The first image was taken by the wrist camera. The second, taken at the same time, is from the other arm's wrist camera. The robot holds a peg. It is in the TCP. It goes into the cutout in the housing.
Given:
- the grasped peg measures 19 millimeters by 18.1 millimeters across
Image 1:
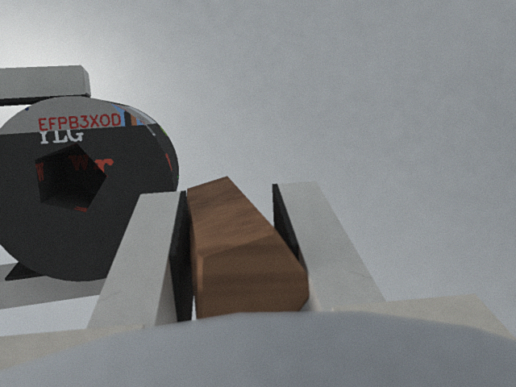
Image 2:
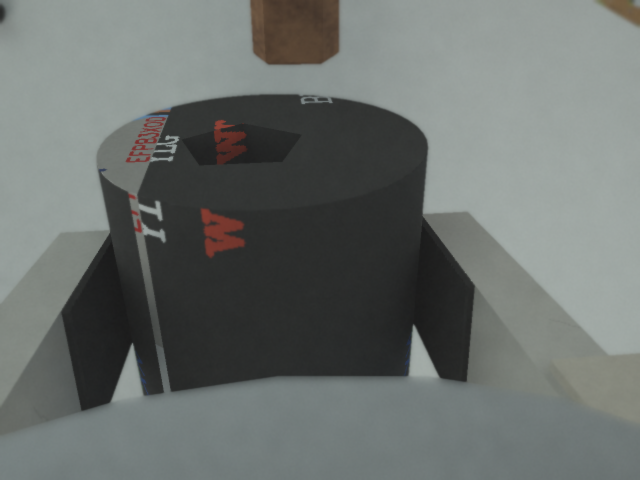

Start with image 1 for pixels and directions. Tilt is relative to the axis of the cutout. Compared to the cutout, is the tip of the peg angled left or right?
Left.
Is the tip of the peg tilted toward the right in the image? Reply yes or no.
no
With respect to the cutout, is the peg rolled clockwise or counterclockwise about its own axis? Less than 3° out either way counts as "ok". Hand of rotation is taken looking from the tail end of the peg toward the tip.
clockwise
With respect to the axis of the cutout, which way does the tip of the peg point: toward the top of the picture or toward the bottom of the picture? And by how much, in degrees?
0°
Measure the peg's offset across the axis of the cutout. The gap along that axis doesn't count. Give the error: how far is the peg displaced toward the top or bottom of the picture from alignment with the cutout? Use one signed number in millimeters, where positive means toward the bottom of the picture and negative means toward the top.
+8.6 mm
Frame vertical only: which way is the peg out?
Toward the bottom
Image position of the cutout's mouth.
(69, 179)
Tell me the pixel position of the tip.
(215, 208)
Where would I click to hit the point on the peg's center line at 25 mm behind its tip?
(224, 227)
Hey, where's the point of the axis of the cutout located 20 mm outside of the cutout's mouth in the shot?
(47, 189)
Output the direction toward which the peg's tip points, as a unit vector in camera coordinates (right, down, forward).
[-0.16, -0.15, 0.97]
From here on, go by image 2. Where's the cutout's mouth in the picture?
(241, 143)
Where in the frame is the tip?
(295, 58)
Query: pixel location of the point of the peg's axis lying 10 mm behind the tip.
(294, 8)
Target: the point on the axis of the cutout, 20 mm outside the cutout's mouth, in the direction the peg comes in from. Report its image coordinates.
(232, 12)
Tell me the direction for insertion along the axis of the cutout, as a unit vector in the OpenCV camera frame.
[0.01, 0.87, 0.49]
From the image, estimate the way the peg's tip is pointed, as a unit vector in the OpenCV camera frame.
[0.01, 0.89, 0.46]
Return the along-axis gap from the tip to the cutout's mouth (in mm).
4.4
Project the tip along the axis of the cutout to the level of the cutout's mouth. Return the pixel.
(296, 78)
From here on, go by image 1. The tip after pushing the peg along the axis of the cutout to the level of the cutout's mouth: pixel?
(215, 206)
